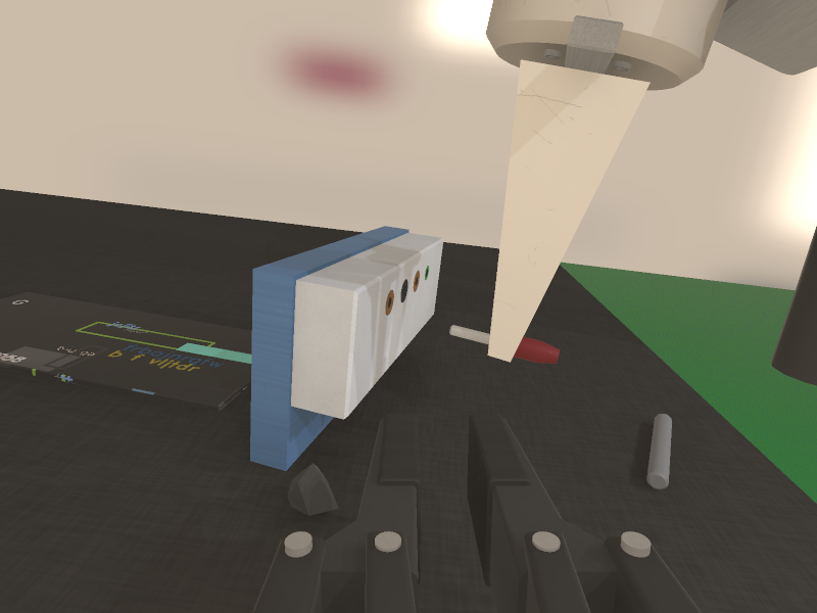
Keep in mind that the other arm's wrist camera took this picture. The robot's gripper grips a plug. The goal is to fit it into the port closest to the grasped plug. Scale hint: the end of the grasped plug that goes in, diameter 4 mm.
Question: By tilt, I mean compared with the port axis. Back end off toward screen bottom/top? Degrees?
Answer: Toward screen bottom, 3°
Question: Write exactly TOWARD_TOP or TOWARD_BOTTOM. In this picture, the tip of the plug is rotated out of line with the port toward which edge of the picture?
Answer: TOWARD_TOP
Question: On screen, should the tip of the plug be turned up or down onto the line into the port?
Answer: down
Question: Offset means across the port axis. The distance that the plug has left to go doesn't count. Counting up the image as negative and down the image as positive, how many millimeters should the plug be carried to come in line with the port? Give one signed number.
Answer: -5.8 mm
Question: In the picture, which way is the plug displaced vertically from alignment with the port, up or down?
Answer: Down
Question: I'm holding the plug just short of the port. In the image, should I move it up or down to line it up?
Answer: up
